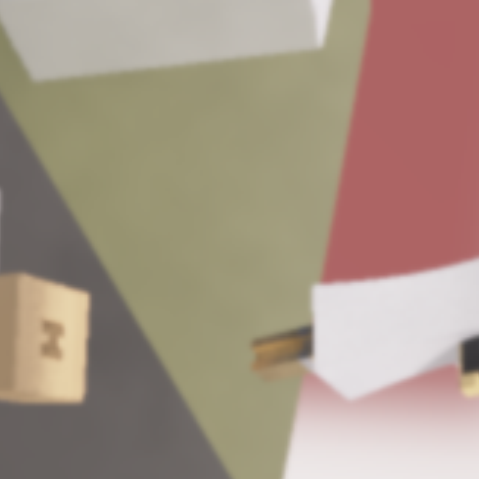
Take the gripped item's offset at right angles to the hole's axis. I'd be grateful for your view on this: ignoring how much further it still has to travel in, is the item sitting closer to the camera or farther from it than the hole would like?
farther
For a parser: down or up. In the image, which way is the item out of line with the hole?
down
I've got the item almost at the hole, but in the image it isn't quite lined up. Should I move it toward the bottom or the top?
top
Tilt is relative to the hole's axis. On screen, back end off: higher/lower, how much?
Higher, 10°
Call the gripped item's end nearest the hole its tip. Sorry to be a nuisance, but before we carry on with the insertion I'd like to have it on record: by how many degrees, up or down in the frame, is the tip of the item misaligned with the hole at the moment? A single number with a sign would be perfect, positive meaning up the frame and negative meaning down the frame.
-10°
